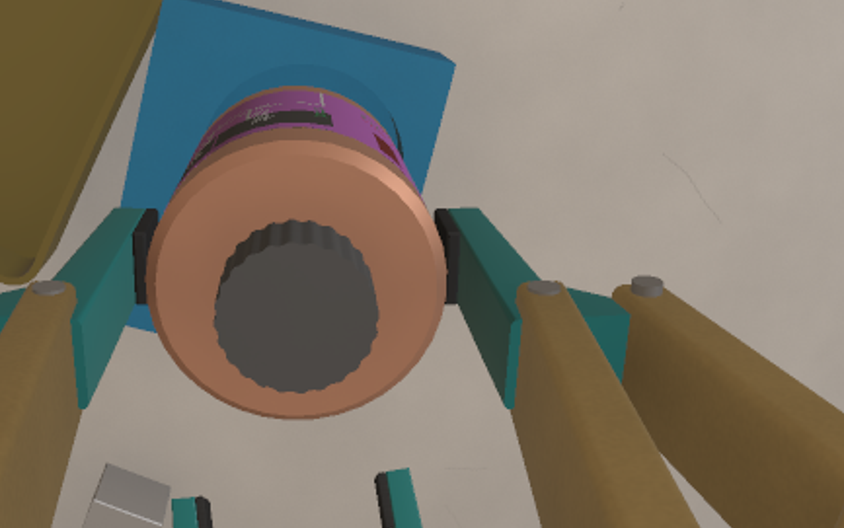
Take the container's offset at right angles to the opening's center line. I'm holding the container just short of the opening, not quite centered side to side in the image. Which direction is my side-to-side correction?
Rightward.
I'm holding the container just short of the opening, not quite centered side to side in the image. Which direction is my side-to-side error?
Leftward.
